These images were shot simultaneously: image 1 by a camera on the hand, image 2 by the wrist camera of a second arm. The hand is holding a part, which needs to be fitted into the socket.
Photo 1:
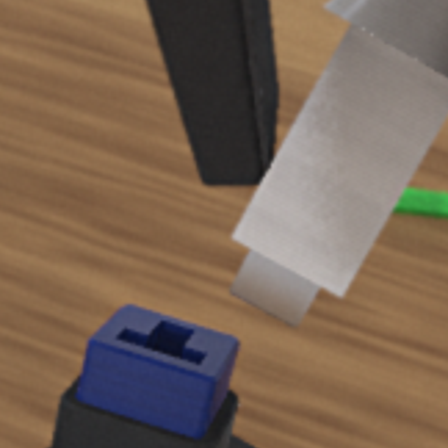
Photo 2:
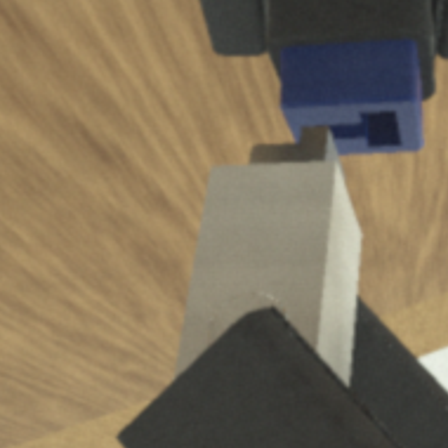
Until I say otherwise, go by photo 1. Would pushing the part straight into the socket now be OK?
No. Tilt the part's tail end 13° to the left, pivoting on its tip. Roll it 4° clockwise, as seen from its tail end. Shift the part 0.0083 m to the left and 0.0034 m nearer to the camera. Then guide it straight in.
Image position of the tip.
(265, 301)
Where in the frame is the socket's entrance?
(168, 338)
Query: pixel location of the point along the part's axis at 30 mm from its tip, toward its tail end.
(416, 35)
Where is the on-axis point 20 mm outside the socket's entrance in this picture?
(218, 141)
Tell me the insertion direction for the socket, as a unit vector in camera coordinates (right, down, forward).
[-0.29, 0.89, 0.34]
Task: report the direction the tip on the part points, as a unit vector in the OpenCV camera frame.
[-0.50, 0.83, 0.27]
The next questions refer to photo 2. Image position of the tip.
(296, 151)
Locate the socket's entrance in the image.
(355, 131)
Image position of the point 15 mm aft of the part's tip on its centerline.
(276, 303)
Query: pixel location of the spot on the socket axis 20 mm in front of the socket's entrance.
(356, 332)
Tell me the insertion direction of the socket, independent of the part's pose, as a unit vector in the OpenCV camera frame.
[0.00, -0.95, 0.32]
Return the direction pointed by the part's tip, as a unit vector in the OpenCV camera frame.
[0.09, -0.86, 0.51]
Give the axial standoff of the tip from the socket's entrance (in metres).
0.0051 m
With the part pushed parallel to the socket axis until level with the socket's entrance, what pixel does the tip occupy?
(297, 99)
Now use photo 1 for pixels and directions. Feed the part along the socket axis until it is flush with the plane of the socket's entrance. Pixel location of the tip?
(252, 347)
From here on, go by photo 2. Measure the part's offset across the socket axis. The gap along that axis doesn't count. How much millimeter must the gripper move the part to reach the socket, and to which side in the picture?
5.5 mm to the right
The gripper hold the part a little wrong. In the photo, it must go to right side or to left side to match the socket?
Right side
